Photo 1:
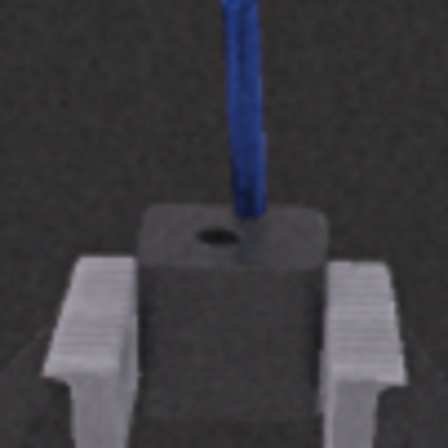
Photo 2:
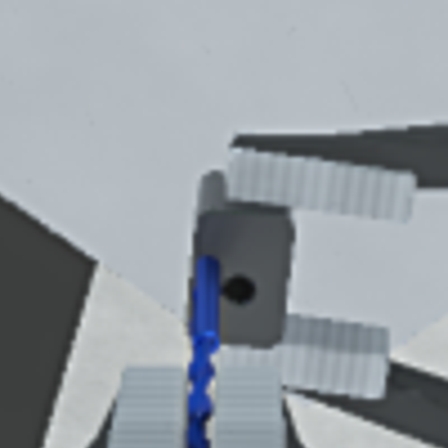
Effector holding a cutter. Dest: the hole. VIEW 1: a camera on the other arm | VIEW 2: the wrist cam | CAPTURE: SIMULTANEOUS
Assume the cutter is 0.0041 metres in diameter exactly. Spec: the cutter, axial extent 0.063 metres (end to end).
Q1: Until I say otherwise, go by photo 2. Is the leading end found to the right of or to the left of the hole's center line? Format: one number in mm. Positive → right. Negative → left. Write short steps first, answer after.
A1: Leading end at x=208, y=267, hole at x=239, y=290
Gap along the axis ≈ 0.2 mm
Pushed straight in, it lands at x=208, y=266
Its miss has a component of 31.8 px left
Scale that way ≈ 6.33 px/mm
Offset = 31.8 / 6.33 = 5.0 mm
Answer: -5.0
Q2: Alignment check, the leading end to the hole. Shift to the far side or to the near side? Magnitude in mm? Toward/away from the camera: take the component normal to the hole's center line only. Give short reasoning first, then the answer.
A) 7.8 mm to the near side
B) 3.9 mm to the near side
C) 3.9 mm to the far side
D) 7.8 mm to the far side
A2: Photo 2: leading end at x=208, y=267, hole at x=239, y=290
Photo 1: leading end at x=249, y=213, hole at x=219, y=235
Let g be the gap along the axis, d the offset away from photo 2's camera, and s the offset to the right in photo 2
s ≈ -5.0 mm
In photo 2 it looks -3.7 mm out along the axis: 0.36 g + 0.93 d + 0.03 s = -3.7
In photo 1 it looks 2.7 mm out along the axis: 0.88 g - 0.01 d - 0.48 s = 2.7
Solving: g = 0.3 mm, d = -3.9 mm
Answer: C
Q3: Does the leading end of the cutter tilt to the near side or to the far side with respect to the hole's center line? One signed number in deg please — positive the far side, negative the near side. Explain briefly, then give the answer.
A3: If it were straight, the cutter would be seen about 20° from end-on
It's seen about 23° from end-on
Its tail end leans 23 - 20 = 3° to the far side, so its leading end points to the near side
Answer: -3
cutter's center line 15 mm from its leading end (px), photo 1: x=244, y=103
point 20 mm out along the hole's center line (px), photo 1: x=219, y=82
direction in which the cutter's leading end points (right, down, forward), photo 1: [0.05, 0.84, 0.54]
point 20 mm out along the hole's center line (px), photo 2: x=239, y=339
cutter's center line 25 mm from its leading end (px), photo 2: x=205, y=335
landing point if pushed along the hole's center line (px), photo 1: x=249, y=215
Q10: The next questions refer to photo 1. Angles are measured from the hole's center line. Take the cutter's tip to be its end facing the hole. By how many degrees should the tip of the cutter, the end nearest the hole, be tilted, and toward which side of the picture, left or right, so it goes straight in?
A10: 3° to the left
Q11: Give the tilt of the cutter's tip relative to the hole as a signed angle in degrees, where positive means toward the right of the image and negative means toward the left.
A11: +3°
